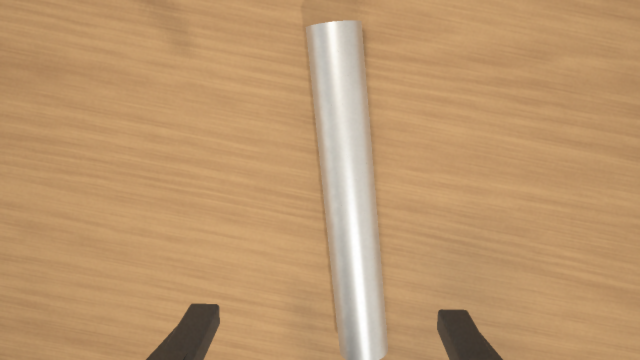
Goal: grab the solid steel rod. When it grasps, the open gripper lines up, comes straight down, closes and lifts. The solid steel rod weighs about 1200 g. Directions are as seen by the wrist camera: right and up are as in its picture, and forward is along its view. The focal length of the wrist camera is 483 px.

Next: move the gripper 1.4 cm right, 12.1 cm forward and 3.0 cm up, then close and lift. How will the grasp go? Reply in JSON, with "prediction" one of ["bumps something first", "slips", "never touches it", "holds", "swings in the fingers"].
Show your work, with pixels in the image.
Open fingertips: [287, 204] and [409, 206]
Their height above the table: 2.7 cm
Way in: clear.
The fingers overlap it by 0.4 cm from their tips.
They meet a corner or a slope.
That's too steep for friction to hold.
Answer: {"prediction": "slips"}
